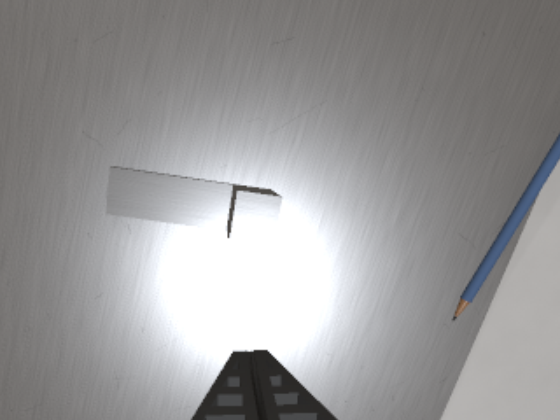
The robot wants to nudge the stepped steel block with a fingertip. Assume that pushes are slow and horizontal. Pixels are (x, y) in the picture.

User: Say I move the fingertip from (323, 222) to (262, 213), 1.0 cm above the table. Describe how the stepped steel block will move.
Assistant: It slides along with almost no turn.

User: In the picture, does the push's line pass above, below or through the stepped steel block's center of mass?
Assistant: Through it

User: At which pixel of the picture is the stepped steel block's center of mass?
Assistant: (219, 208)

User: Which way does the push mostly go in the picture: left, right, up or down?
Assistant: left
